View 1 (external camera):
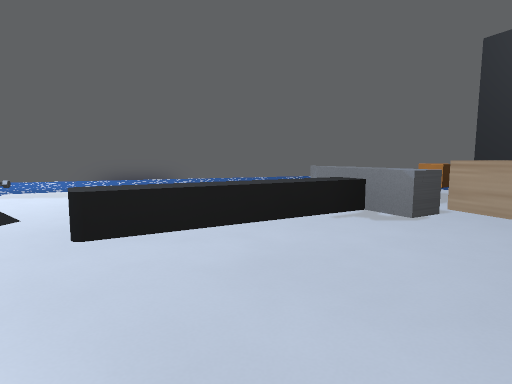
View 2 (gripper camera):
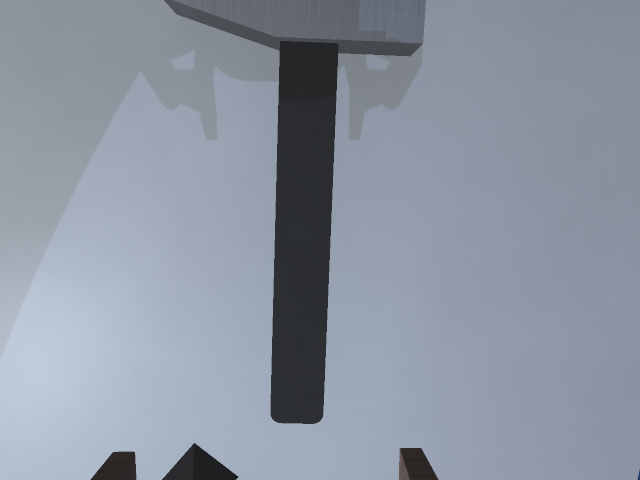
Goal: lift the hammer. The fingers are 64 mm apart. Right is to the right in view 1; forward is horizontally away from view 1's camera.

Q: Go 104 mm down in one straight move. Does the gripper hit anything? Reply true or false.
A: false
